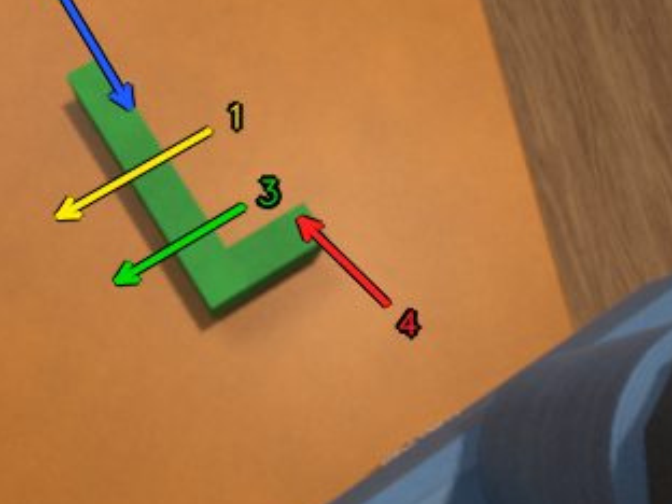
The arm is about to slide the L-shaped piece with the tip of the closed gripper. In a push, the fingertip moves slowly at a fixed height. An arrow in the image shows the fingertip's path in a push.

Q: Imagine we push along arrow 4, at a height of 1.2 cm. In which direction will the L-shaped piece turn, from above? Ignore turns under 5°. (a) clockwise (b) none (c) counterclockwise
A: c
